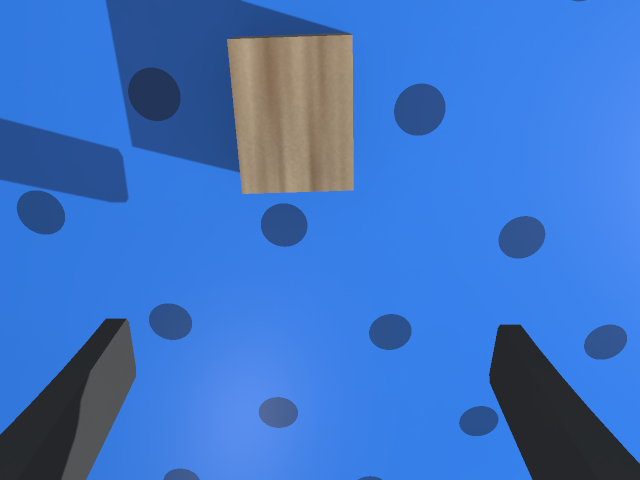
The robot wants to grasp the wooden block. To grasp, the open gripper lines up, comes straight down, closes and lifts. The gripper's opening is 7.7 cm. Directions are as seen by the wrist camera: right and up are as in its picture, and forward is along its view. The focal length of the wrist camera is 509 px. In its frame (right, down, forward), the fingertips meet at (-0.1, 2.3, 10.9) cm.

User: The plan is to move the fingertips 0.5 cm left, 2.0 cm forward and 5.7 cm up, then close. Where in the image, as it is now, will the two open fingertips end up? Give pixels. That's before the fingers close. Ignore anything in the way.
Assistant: (143, 102) and (448, 108)

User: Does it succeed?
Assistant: Yes.

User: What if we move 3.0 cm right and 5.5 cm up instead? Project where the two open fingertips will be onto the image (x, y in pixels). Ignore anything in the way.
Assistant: (272, 89) and (632, 96)
